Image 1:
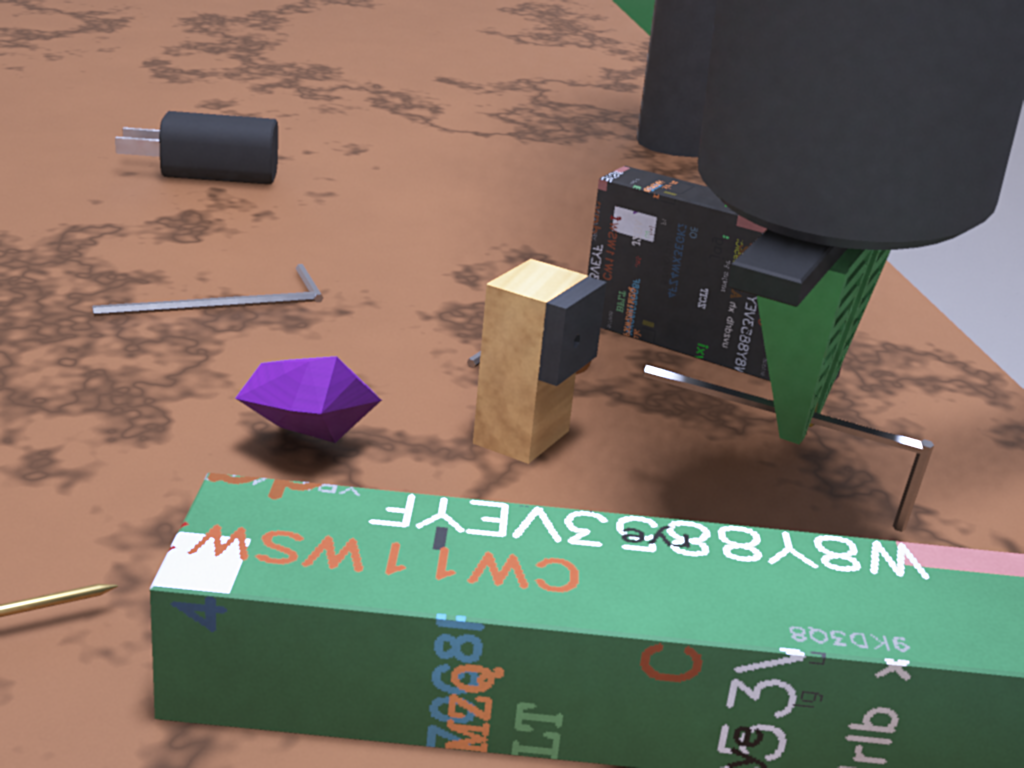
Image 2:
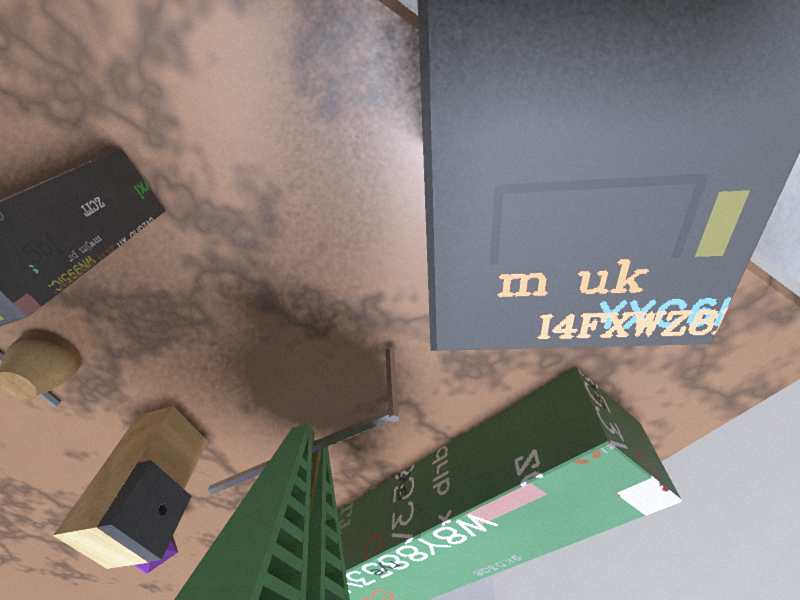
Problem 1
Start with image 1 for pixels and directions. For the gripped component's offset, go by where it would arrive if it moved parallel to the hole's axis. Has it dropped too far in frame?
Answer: Yes

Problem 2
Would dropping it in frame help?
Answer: No

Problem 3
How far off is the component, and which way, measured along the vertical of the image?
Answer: 1.9 mm toward the bottom

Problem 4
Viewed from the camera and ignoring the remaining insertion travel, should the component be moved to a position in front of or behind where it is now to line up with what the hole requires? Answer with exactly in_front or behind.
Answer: in_front

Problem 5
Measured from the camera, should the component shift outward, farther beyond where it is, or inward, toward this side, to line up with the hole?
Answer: Inward

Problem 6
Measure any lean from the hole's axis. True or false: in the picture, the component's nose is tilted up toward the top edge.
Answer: False

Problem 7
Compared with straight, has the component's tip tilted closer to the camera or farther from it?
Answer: Closer to the camera.
